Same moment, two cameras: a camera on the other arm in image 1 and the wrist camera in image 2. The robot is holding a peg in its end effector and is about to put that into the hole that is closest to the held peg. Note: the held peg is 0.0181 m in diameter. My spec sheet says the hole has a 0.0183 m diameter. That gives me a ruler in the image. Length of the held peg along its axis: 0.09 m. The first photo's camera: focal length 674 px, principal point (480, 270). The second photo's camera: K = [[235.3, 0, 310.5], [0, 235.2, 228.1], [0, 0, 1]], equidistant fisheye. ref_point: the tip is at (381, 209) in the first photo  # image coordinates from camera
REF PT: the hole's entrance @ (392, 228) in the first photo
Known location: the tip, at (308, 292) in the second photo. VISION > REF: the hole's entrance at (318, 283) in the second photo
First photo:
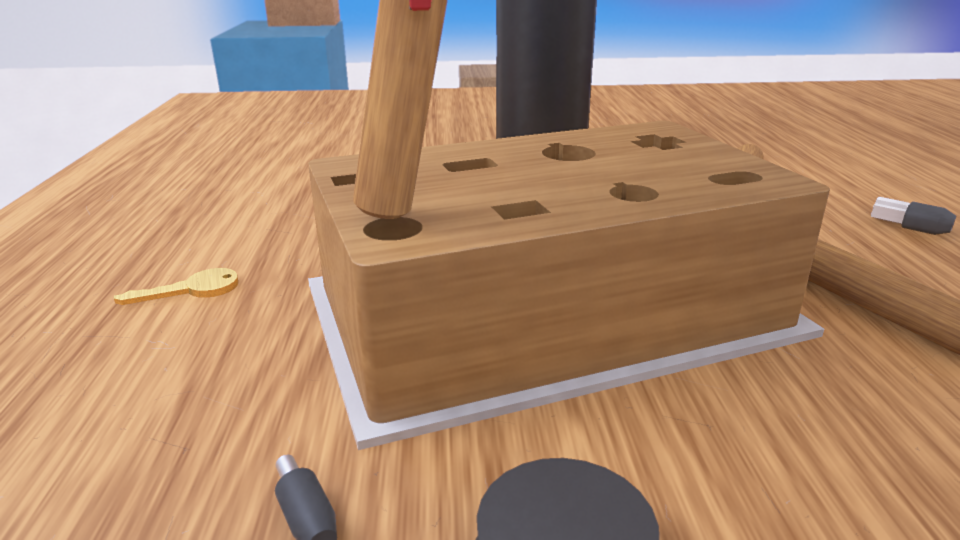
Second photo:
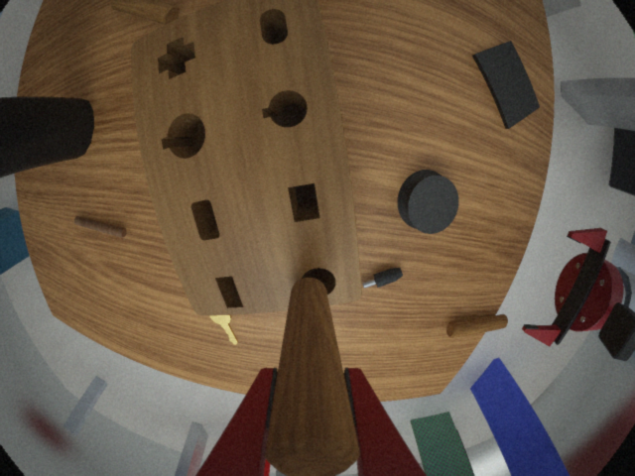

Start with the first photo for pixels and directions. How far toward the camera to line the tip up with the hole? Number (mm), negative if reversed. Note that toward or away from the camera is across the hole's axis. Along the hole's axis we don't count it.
5

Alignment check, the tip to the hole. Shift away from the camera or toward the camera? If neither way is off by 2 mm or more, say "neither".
toward

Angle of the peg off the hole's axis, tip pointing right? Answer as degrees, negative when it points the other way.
-12

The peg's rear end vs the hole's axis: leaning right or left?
right
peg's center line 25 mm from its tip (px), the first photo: (393, 131)
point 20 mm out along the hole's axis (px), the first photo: (388, 166)
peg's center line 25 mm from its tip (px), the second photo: (309, 316)
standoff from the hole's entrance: 4 mm
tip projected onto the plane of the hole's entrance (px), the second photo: (308, 287)
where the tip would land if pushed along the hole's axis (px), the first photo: (382, 222)
